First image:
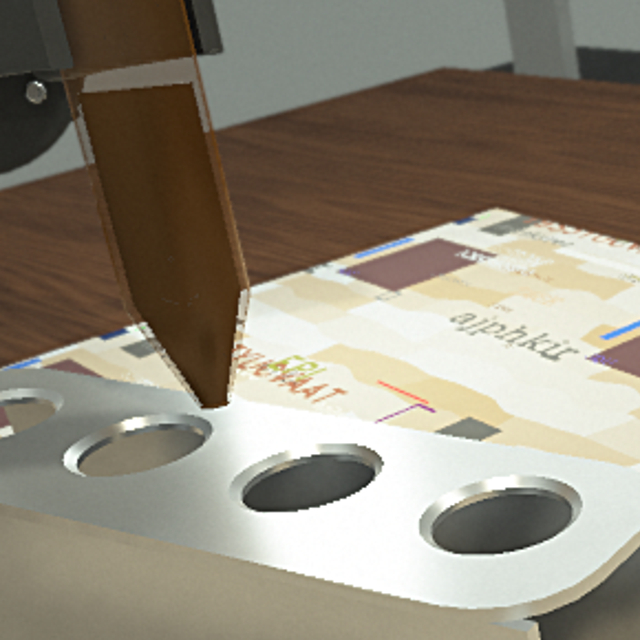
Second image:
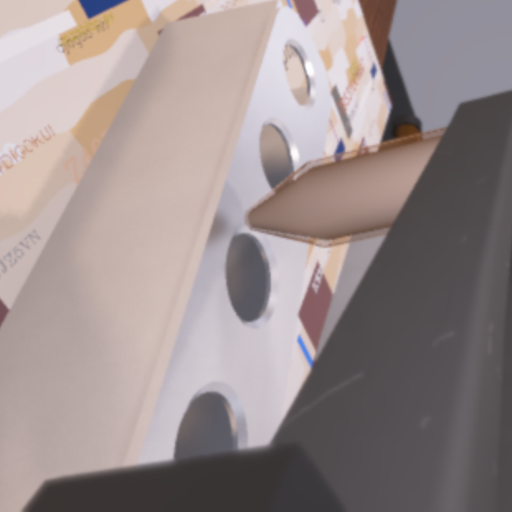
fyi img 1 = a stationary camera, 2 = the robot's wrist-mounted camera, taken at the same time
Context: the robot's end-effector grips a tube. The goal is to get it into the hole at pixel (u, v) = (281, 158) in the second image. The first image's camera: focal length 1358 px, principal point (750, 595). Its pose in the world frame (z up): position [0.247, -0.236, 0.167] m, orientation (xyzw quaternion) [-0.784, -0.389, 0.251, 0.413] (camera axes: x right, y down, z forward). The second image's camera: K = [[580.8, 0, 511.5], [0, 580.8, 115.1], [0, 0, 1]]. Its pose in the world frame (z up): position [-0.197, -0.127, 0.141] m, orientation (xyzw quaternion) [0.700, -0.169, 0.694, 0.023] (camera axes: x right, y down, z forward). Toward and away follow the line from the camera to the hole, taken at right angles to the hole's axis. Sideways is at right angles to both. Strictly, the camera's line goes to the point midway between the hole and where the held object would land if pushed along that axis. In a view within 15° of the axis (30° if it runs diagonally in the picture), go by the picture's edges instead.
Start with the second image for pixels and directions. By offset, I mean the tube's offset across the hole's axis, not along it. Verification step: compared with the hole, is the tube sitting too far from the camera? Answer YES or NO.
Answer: NO

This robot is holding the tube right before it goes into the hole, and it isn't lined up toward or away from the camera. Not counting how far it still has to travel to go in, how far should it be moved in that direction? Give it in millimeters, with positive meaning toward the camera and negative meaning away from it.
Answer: -35.6 mm

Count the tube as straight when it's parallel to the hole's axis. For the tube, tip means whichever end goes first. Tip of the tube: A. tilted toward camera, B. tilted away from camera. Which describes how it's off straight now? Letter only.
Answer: B

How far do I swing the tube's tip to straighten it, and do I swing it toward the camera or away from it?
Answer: 8°, toward the camera

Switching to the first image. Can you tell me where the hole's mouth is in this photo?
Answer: (306, 476)

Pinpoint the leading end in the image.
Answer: (215, 405)

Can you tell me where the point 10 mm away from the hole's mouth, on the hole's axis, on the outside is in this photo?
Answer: (294, 429)

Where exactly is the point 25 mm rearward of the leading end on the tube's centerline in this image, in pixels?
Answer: (185, 287)

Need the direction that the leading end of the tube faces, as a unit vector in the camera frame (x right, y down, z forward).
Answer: [0.08, 0.91, 0.40]

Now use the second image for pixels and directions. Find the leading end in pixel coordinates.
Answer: (251, 219)

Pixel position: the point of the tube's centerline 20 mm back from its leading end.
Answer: (313, 205)

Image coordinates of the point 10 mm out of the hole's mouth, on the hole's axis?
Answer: (308, 152)

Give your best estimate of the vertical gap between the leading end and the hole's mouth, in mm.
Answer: 4.1

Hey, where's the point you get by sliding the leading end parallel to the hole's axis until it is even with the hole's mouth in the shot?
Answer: (238, 222)

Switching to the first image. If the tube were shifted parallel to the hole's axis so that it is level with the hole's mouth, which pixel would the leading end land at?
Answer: (220, 422)

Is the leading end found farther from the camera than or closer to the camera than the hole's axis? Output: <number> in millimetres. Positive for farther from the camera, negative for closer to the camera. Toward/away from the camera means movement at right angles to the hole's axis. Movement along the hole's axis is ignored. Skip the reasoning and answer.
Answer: +37.2
